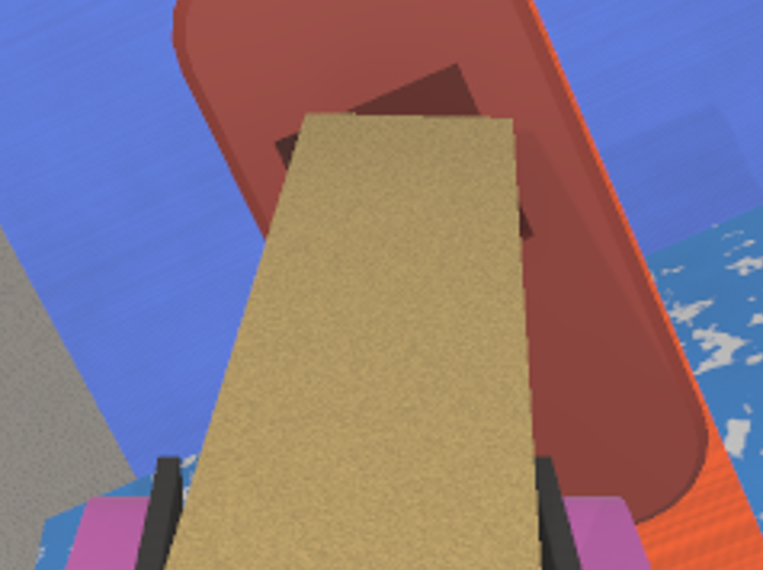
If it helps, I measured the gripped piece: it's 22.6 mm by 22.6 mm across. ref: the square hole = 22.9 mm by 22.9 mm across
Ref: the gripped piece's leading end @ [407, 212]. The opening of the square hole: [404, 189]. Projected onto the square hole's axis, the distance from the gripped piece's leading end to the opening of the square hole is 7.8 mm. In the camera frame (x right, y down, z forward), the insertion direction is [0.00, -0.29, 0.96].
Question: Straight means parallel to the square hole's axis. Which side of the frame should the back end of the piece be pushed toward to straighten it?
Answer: Right
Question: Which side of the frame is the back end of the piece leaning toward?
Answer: Left
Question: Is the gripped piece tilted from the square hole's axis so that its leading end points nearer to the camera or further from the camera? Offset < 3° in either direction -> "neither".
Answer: neither
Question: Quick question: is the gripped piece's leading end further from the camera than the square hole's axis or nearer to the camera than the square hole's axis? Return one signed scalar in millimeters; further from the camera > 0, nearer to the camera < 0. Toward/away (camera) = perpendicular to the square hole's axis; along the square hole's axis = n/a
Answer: 0.0
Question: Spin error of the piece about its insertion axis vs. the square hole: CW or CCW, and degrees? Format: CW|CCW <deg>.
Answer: CW 24
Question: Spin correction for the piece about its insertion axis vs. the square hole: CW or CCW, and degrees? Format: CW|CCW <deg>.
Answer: CCW 24
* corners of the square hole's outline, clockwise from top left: [273, 142], [457, 62], [534, 236], [355, 311]
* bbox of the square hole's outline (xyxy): [273, 62, 534, 311]
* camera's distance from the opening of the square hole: 20.0 cm
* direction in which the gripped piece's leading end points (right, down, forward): [0.08, -0.32, 0.94]
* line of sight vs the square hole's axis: 19°
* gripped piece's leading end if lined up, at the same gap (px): [407, 212]
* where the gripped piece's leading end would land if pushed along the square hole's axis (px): [404, 190]
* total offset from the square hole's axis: 0.1 mm
